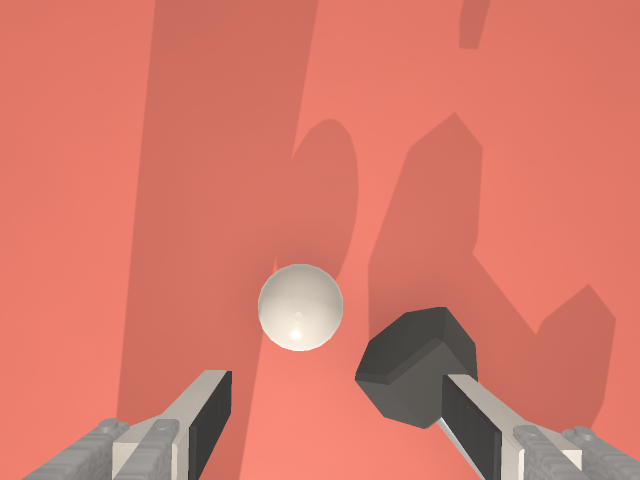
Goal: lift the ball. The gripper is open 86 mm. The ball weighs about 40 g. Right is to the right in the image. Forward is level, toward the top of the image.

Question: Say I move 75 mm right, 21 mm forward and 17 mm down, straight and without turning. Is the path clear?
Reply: Yes.

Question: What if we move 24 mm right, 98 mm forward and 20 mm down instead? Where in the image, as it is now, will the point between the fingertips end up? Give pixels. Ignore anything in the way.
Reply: (385, 165)

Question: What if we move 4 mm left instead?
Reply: (328, 393)

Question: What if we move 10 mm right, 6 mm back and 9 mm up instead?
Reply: (365, 420)

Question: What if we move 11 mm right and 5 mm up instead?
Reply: (365, 399)
